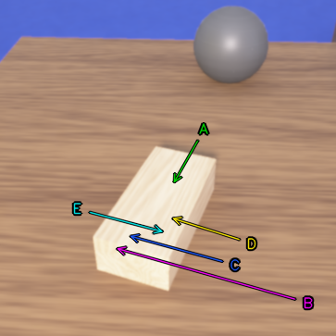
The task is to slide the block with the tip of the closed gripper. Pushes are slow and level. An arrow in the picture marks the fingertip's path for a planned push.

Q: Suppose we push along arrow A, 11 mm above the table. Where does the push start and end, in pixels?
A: From [197, 140] to [174, 181]

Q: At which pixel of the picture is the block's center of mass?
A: [161, 210]

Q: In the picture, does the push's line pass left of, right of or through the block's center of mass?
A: Through it

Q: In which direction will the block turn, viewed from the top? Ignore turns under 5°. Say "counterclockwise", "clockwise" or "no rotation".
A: no rotation
